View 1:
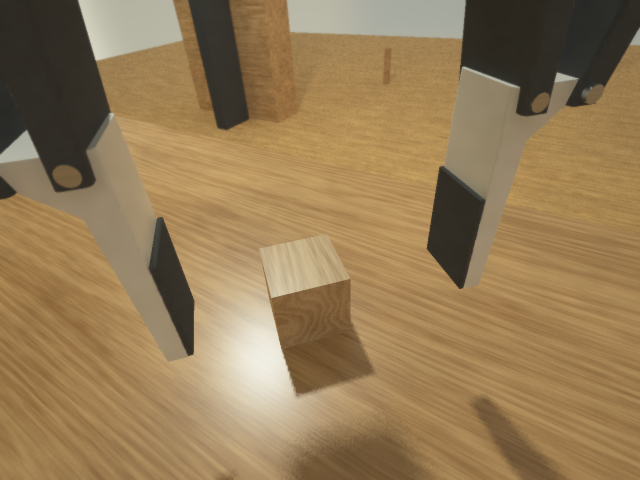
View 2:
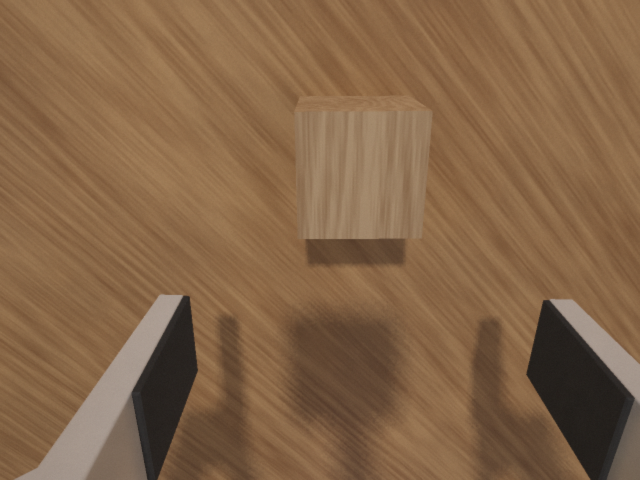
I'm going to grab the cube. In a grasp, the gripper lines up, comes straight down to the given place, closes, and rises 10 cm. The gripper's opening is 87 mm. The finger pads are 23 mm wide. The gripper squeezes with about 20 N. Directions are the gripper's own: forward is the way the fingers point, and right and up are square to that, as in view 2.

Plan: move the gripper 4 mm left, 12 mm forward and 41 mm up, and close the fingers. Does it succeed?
No.

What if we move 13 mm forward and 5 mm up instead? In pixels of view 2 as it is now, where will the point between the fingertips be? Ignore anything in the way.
(361, 293)

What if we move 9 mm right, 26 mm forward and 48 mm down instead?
(375, 408)

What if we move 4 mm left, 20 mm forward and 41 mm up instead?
(348, 158)

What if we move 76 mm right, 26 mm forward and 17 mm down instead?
(589, 335)
